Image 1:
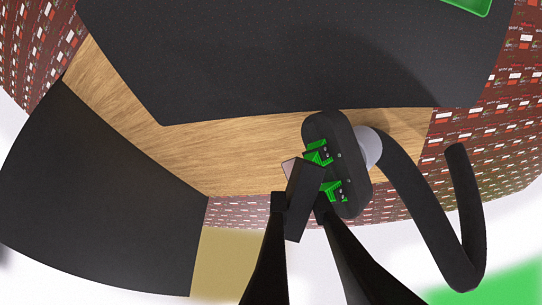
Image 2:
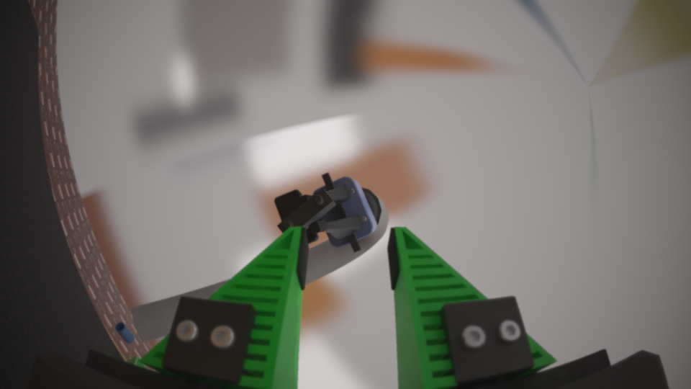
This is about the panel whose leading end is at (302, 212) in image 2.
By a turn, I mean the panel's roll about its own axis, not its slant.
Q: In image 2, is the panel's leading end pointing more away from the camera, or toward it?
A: Toward

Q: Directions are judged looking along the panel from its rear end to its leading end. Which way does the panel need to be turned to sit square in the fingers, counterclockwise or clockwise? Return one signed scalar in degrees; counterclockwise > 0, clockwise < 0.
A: 16

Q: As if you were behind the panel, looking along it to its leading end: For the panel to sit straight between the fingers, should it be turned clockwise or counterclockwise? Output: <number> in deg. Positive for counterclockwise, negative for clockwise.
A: 16
